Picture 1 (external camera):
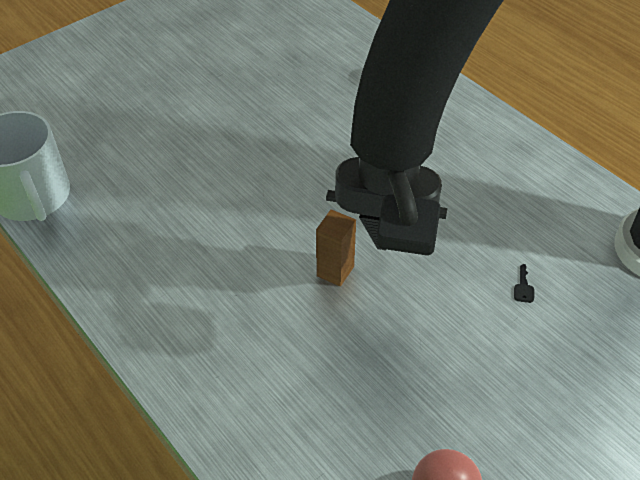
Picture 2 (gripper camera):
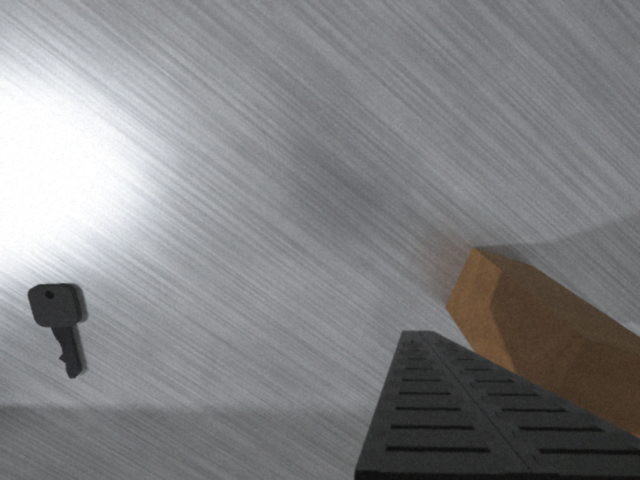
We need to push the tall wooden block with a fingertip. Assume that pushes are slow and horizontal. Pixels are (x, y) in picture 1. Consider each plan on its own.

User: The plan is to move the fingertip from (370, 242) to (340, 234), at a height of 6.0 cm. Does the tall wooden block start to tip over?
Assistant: Yes.

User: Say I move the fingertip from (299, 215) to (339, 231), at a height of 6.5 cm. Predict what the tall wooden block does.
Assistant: It starts to tip over.
